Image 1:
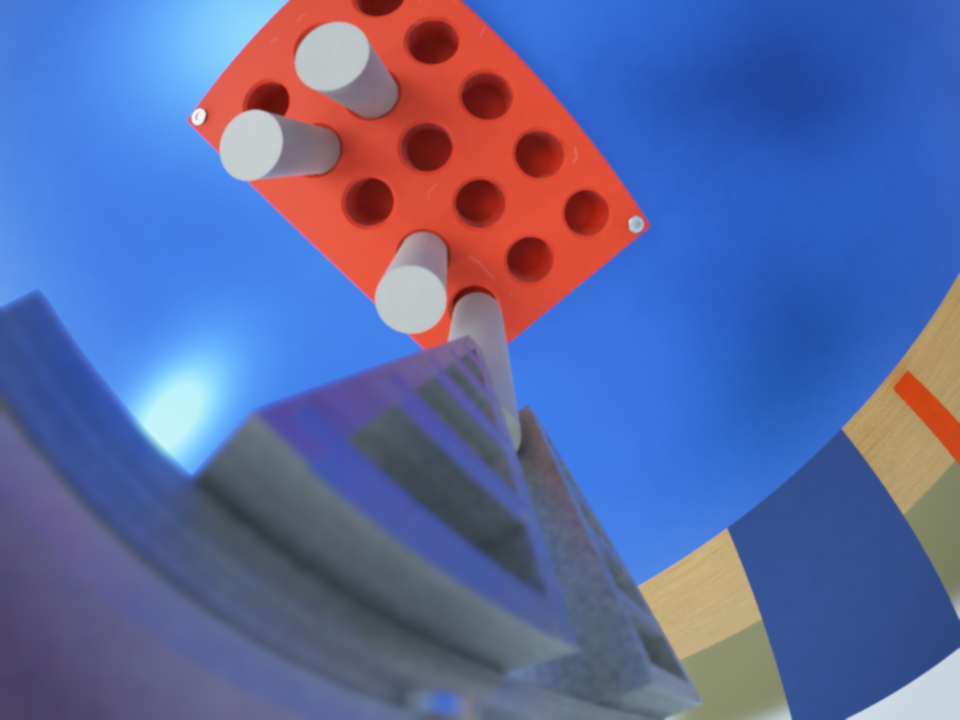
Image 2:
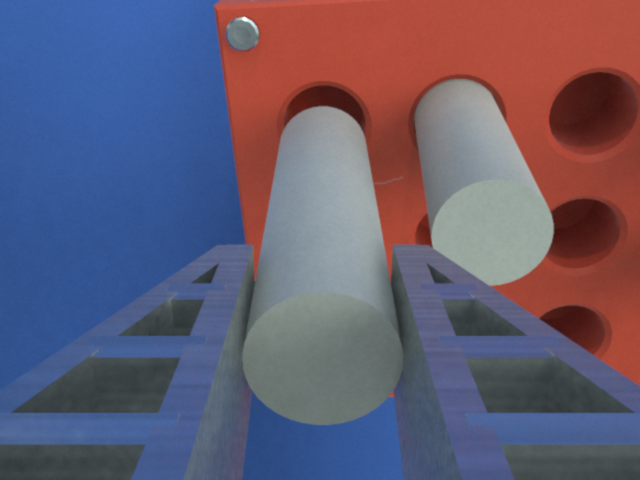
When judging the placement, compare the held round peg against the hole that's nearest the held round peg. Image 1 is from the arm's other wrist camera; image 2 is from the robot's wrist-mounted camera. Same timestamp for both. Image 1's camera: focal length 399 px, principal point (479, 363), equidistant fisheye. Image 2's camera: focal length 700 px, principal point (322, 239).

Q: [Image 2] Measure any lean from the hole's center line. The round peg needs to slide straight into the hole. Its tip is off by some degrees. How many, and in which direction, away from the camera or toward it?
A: 3 degrees, away from the camera.
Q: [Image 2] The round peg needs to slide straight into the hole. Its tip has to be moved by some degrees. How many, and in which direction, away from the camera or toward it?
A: 3 degrees, toward the camera.
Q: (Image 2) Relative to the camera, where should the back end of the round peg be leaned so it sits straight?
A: Away from the camera
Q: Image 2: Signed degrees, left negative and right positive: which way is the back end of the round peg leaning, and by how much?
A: +3°
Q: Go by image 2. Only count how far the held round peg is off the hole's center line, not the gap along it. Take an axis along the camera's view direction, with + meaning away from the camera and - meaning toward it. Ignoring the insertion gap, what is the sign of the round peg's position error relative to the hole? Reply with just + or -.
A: +
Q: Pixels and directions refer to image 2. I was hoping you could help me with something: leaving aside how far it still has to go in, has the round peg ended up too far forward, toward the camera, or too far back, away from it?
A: back
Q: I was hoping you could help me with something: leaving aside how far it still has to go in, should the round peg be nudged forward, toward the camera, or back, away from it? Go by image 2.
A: forward
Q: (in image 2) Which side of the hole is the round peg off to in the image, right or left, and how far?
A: Right, 0.6 mm
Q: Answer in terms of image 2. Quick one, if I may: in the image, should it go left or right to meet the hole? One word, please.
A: left
